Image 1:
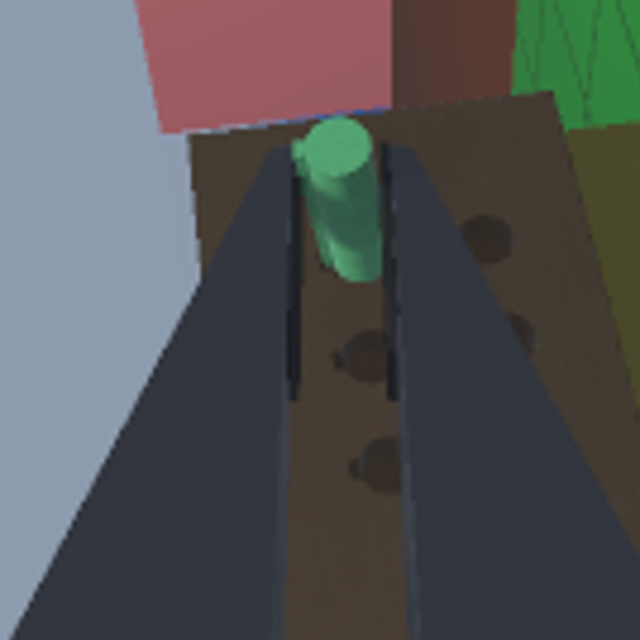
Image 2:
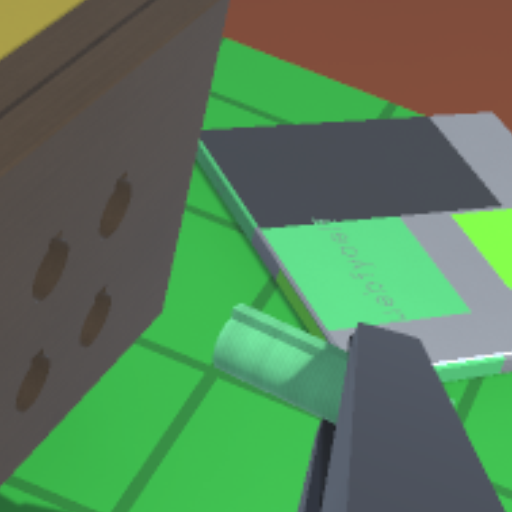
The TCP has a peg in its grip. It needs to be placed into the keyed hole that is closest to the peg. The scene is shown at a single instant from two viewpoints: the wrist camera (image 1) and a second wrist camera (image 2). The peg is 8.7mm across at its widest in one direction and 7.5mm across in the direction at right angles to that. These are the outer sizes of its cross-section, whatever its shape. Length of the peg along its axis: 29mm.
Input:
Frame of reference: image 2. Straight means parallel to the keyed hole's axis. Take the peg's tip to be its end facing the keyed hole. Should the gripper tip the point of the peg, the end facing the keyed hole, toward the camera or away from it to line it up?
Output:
Toward the camera
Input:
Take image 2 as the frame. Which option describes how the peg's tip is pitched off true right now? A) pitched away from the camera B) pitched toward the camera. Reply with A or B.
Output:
A
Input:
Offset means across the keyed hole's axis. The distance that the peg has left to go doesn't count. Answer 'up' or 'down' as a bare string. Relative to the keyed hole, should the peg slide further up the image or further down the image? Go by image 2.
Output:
down
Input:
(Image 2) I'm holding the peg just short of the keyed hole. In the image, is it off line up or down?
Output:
up
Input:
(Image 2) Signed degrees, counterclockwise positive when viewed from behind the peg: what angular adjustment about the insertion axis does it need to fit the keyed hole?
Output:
+7
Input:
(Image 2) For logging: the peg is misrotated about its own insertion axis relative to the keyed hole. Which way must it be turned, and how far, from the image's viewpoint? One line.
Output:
counterclockwise 7 degrees
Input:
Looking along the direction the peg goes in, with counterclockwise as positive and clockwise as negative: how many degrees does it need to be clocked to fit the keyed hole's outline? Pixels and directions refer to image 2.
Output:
7°
